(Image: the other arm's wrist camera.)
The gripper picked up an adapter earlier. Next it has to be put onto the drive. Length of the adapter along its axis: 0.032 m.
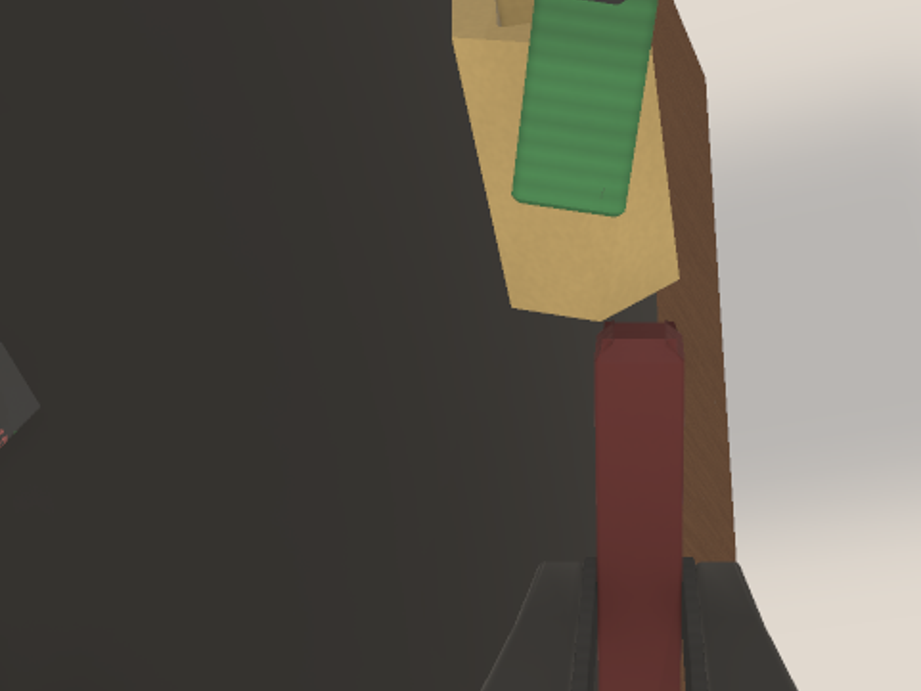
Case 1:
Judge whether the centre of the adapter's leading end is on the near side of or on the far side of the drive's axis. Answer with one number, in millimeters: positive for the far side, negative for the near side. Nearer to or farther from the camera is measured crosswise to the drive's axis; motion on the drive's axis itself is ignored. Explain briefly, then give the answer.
Leading end at (591, 268), drive at (639, 330)
Gap along the axis ≈ 4.2 mm
Pushed straight on, it lands at (592, 303)
Its miss has a component of 26.8 px to the far side
Scale that way ≈ 2.82 px/mm
Offset = 26.8 / 2.82 = 9.5 mm
So: 9.5

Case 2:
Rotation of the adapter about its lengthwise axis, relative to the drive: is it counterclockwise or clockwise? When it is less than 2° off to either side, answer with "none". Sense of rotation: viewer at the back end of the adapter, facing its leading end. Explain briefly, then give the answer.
Across its leading end, its midline runs from (510, 282) to (672, 255)
Matched to the drive, that would run from (510, 277) to (673, 259)
So it's rolled about 6° counterclockwise
So: counterclockwise

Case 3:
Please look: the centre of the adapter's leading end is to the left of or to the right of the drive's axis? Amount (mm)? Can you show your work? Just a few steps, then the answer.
Leading end at (591, 268), drive at (639, 330)
Gap along the axis ≈ 4.2 mm
Pushed straight on, it lands at (592, 303)
Its miss has a component of 47.3 px left
Scale that way ≈ 9.02 px/mm
Offset = 47.3 / 9.02 = 5.2 mm
So: left, 5.2 mm

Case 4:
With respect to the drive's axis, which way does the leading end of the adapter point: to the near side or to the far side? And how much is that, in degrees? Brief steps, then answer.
If it were straight, the adapter would be seen about 74° from end-on
It's seen about 57° from end-on
Its back end leans 74 - 57 = 17° to the near side, so its leading end points to the far side
So: far side, 17°

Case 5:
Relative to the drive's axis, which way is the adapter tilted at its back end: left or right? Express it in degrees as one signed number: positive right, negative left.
-7
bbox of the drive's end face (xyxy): [602, 318, 676, 342]
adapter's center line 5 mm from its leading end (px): (585, 231)
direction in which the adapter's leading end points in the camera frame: [0.12, 0.80, 0.59]
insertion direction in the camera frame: [0.00, 0.95, 0.32]
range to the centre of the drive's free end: 13.4 cm
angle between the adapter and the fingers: 21°
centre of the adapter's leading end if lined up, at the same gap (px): (639, 293)
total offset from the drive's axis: 10.9 mm
